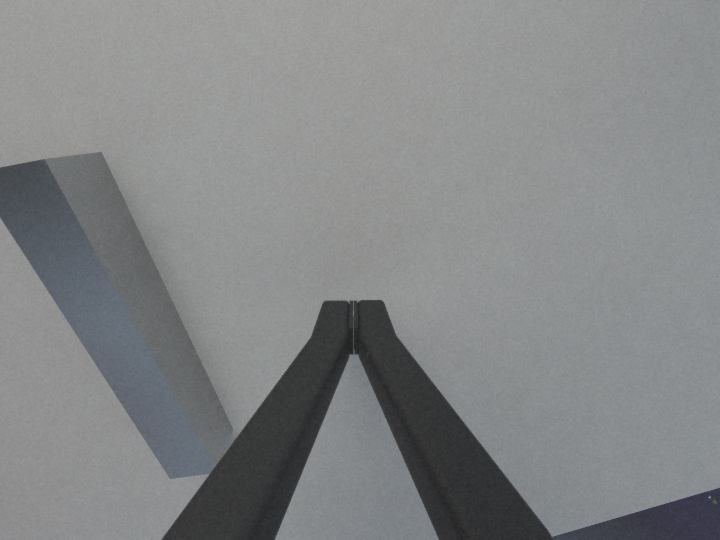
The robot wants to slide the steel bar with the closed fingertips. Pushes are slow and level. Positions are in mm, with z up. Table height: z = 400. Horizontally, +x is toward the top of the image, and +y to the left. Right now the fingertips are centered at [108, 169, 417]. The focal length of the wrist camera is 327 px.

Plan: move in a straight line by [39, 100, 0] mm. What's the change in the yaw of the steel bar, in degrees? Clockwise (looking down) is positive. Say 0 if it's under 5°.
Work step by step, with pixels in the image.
The push goes from [353, 313] to [18, 207].
In the image, it goes mostly left.
The center of mass is at [140, 338]. Projected to the push's height, it's at [131, 348].
The push's line passes above the center of mass.
Pushing left, above the center of mass, turns it counterclockwise.
Answer: -21

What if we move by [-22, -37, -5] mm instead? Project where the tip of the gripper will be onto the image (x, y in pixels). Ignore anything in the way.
[445, 351]

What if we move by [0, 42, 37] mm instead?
[186, 394]

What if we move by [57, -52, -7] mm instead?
[519, 139]
